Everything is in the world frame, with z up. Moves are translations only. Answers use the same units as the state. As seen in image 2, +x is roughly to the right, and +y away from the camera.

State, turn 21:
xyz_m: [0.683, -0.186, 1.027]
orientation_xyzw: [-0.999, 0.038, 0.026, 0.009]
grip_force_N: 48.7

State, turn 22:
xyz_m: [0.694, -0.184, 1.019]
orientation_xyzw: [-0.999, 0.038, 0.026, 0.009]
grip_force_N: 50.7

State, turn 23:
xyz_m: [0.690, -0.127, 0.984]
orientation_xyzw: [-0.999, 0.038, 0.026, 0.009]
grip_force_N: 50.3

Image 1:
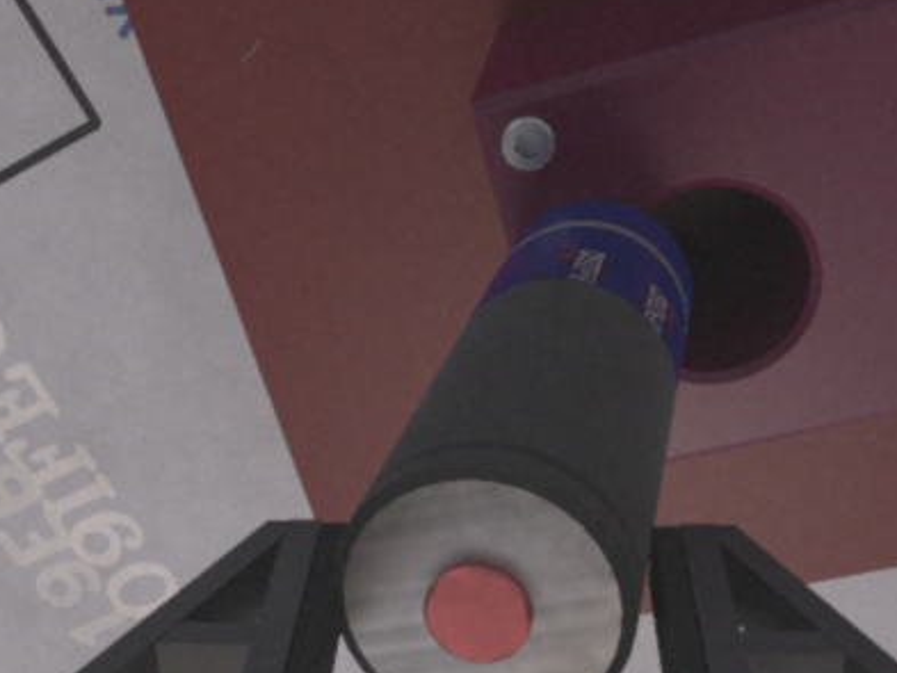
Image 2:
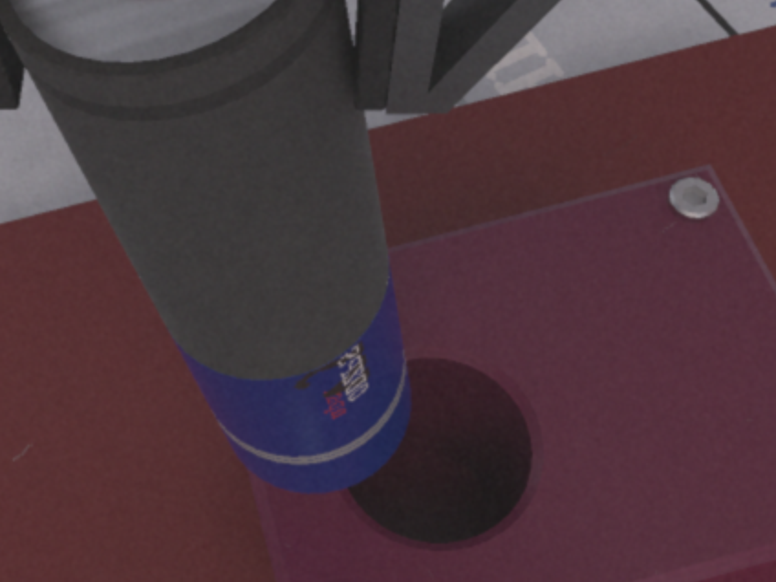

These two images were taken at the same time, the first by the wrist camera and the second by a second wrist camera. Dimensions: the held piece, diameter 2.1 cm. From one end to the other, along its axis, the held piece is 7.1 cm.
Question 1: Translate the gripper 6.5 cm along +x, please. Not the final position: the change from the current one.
[0.065, 0.000, 0.000]
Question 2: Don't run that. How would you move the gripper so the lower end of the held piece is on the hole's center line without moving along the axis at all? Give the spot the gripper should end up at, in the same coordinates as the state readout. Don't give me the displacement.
[0.703, -0.130, 0.984]
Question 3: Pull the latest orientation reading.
[-0.999, 0.038, 0.026, 0.009]
